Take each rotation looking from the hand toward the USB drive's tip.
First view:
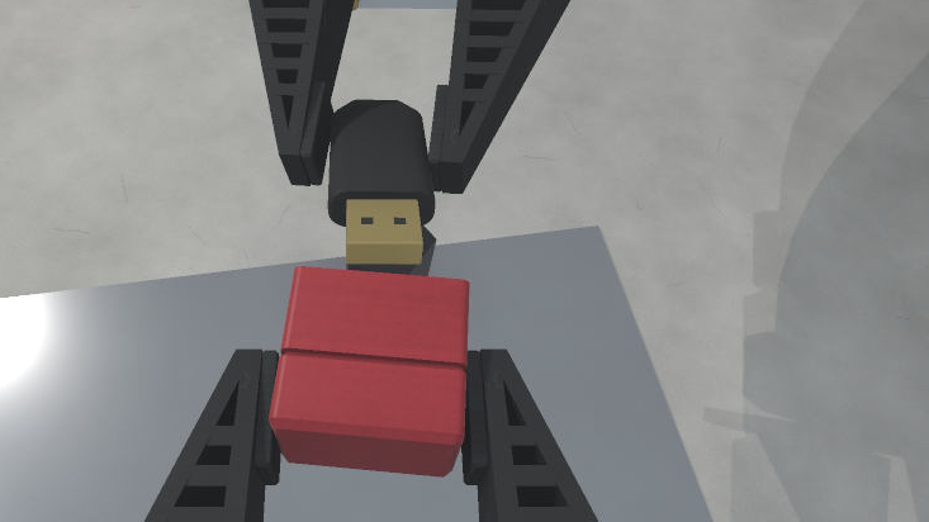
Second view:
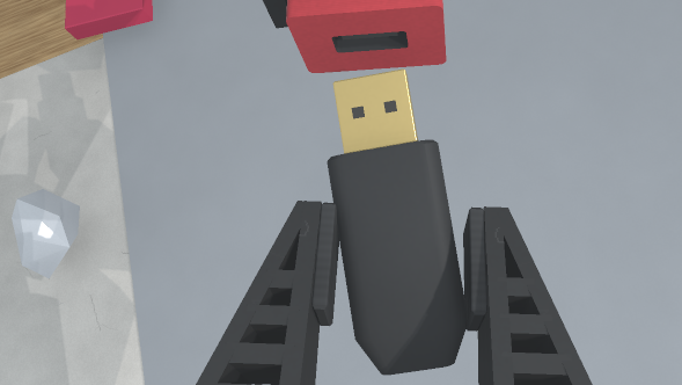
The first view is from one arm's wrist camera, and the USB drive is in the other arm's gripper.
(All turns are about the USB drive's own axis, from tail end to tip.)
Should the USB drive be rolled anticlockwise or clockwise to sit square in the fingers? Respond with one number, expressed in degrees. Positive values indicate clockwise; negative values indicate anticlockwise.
4

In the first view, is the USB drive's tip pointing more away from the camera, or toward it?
Toward

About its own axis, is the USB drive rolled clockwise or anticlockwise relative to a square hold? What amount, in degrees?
4° anticlockwise
